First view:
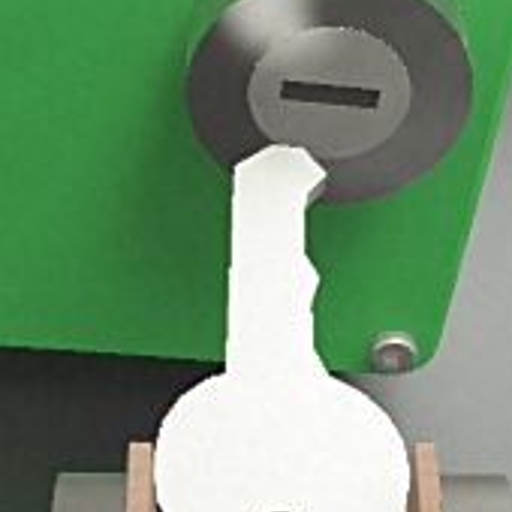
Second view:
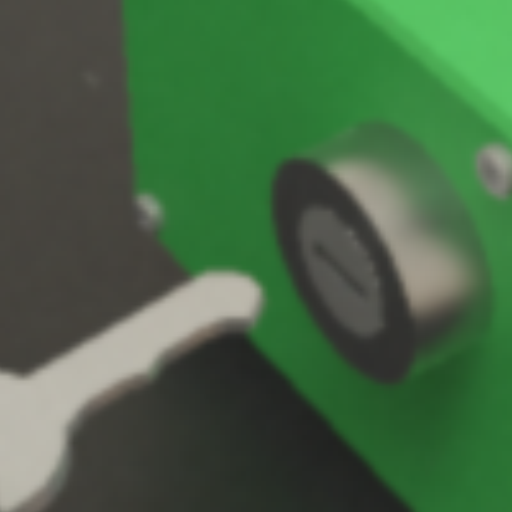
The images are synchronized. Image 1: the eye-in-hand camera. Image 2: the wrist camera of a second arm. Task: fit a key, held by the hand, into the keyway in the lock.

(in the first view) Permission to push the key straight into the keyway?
Not yet. Swing the key's rear end 2° right and 7° towards the camera, pivoting on its tip. Shift the key 4 mm right and 1 mm towards the camera. Then guide it straight in.
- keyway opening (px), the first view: x=329, y=94
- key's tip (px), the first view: x=285, y=154
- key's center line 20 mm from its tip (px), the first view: x=282, y=328
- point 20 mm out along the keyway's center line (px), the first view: x=339, y=233
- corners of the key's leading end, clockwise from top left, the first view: x=271, y=145, x=301, y=147, x=298, y=164, x=269, y=161
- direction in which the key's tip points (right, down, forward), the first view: [0.03, -0.86, 0.50]
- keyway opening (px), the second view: x=340, y=271
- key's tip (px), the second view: x=255, y=289
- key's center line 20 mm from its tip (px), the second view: x=95, y=383
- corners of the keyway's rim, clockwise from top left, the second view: x=315, y=239, x=366, y=289, x=365, y=304, x=316, y=254
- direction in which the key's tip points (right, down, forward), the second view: [0.84, -0.45, 0.29]
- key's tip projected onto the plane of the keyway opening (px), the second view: x=318, y=258
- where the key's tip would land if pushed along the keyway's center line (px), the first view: x=283, y=101
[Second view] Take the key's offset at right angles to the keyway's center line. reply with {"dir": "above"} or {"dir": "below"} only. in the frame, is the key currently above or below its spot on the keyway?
{"dir": "above"}
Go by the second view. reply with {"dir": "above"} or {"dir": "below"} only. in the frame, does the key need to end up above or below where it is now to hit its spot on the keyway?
{"dir": "below"}
